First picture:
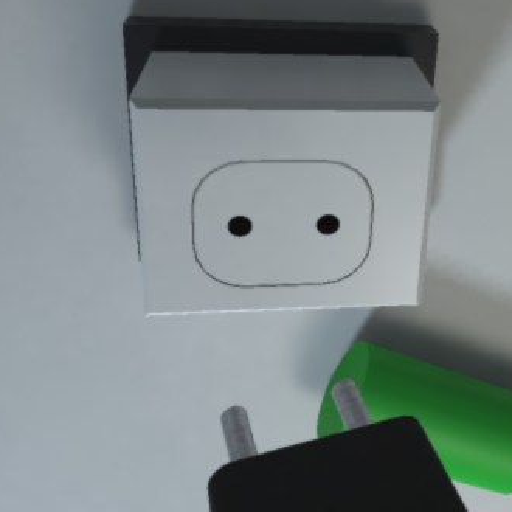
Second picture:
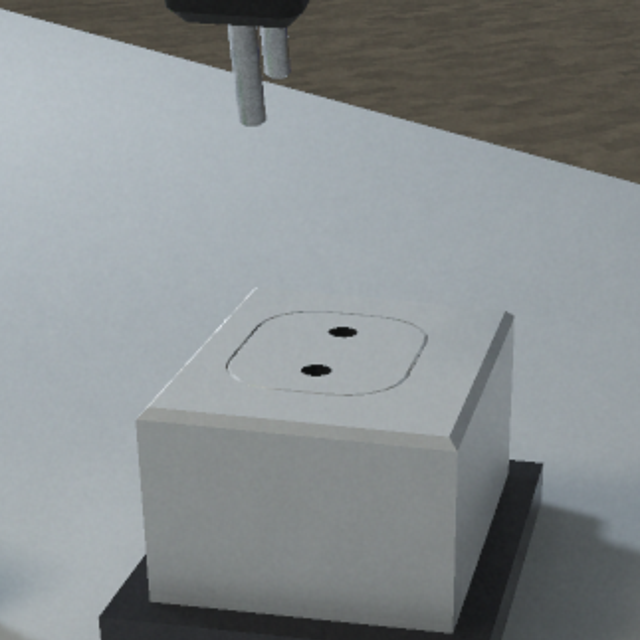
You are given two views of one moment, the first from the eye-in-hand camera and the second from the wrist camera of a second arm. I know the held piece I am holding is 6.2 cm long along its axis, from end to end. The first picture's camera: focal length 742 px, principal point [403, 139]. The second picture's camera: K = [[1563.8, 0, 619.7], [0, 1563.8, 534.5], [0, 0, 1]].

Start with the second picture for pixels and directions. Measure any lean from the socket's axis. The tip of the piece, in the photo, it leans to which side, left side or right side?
right
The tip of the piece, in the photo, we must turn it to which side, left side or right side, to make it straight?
left
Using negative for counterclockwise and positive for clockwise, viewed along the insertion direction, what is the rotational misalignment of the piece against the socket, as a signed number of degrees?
-3°
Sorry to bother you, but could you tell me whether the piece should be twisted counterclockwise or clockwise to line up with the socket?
Clockwise
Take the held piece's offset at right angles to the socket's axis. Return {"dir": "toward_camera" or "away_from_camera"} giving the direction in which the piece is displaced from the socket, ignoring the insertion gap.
{"dir": "away_from_camera"}
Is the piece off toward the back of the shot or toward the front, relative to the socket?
Toward the back
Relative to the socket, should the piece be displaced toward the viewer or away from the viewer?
Toward the viewer
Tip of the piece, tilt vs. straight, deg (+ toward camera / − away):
-11°
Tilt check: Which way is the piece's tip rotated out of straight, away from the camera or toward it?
The tip is rotated 11° away from the camera.
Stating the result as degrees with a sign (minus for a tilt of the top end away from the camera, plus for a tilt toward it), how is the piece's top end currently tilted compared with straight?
+11°
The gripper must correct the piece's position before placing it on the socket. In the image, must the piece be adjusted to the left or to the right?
To the right
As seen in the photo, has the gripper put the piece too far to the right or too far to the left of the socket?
It has put it too far to the left.
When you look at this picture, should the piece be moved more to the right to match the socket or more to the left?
right
